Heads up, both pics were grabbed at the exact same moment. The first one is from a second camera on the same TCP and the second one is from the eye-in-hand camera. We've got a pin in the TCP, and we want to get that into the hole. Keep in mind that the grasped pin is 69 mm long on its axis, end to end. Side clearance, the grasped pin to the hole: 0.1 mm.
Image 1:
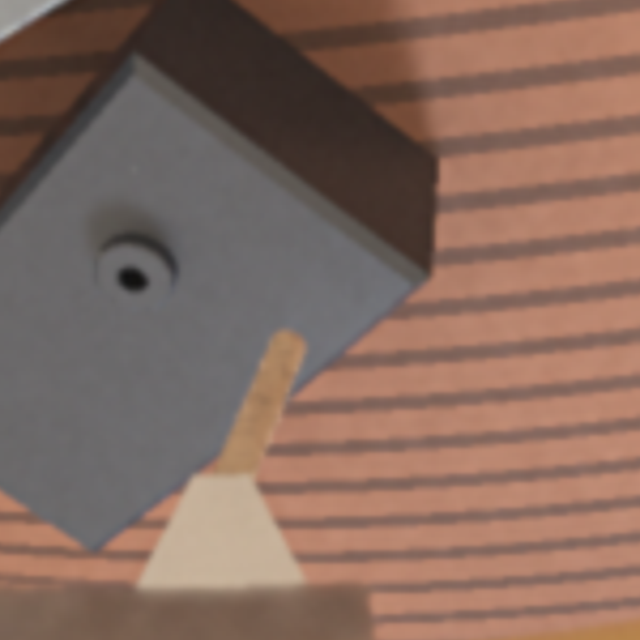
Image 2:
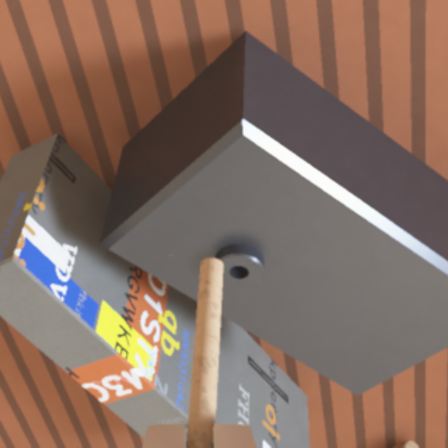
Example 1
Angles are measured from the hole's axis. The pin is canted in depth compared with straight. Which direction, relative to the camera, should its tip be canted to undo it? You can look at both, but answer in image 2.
Away from the camera

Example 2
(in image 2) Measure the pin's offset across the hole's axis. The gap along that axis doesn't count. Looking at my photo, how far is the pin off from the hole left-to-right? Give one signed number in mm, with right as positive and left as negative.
-5.7 mm

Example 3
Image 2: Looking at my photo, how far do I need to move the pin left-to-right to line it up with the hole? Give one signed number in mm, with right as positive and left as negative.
+5.7 mm

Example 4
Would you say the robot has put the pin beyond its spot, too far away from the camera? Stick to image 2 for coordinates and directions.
No

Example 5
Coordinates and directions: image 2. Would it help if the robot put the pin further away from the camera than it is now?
Yes
